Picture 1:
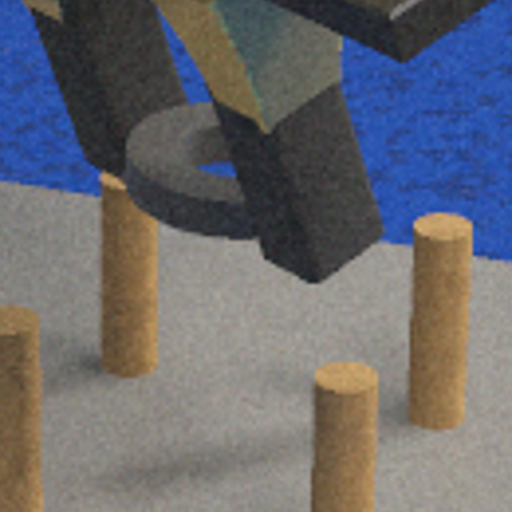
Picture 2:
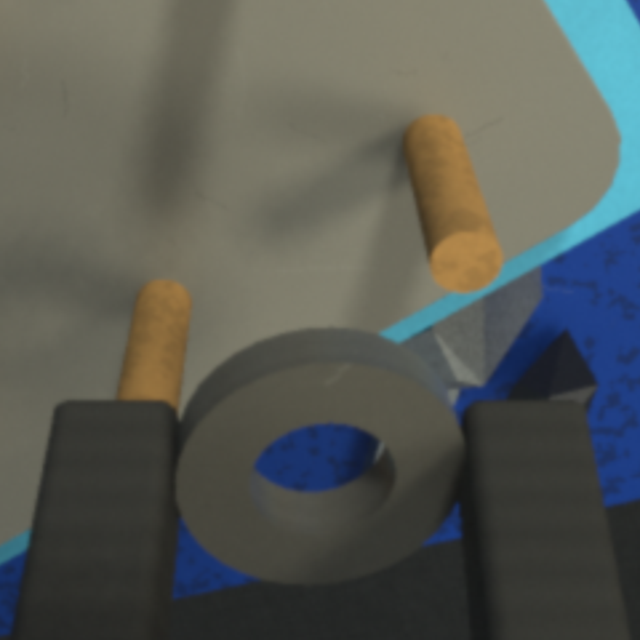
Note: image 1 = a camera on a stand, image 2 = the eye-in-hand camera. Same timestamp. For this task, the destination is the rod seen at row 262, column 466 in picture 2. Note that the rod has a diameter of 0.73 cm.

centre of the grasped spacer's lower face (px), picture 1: x=229, y=188
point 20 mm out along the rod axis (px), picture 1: x=350, y=218
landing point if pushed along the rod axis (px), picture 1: x=228, y=337
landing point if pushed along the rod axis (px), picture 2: x=310, y=307

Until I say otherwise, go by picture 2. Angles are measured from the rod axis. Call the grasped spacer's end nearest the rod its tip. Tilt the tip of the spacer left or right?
Right

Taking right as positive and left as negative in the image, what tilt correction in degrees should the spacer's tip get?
4°
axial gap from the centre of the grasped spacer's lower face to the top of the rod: 1.9 cm
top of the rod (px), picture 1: x=346, y=376
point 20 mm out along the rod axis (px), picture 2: x=504, y=396
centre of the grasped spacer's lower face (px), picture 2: x=316, y=439

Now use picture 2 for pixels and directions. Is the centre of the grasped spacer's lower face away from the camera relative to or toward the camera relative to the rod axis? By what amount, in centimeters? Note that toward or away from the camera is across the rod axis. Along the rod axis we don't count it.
0.3 cm away
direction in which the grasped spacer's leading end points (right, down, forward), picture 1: [-0.09, 0.85, 0.52]
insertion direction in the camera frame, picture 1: [-0.04, 0.88, 0.48]
